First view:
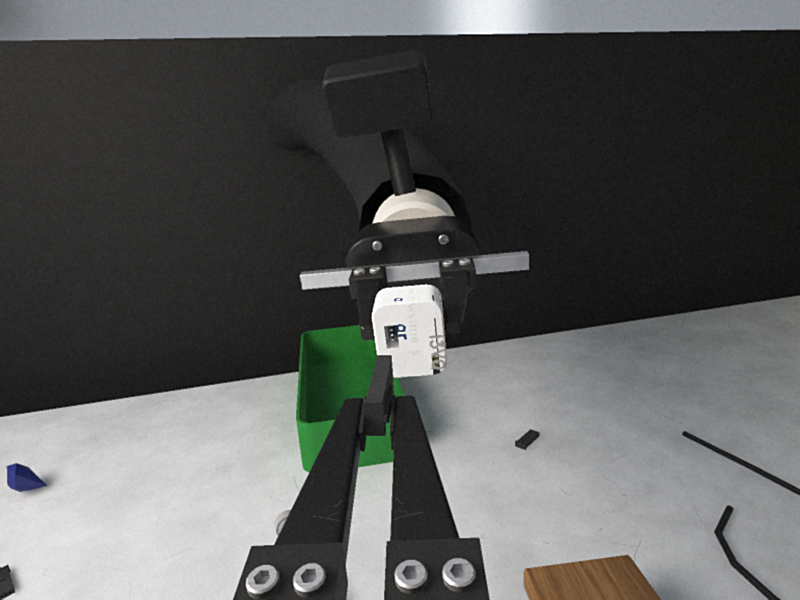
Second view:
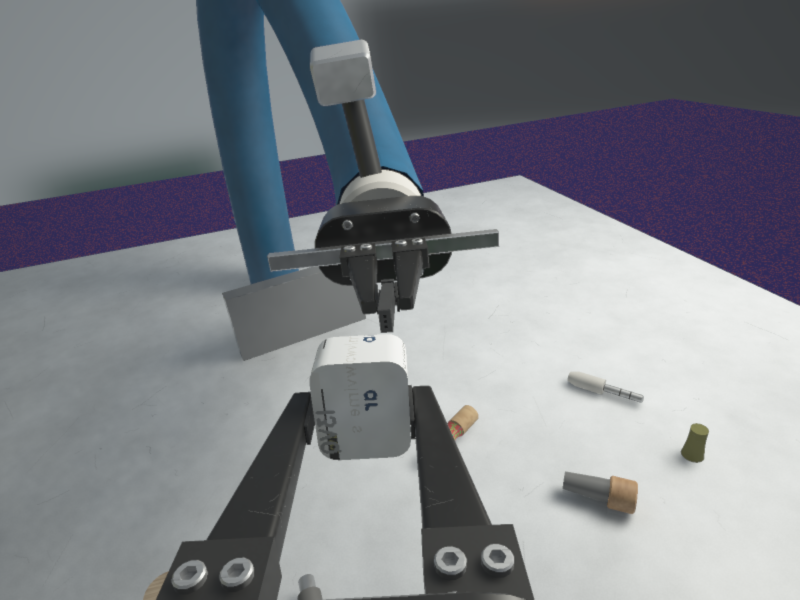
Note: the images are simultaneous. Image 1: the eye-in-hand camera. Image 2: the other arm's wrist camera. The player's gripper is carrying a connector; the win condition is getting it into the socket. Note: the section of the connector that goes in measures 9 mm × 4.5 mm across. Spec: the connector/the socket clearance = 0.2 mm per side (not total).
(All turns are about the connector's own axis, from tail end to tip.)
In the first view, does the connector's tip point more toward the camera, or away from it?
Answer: Away
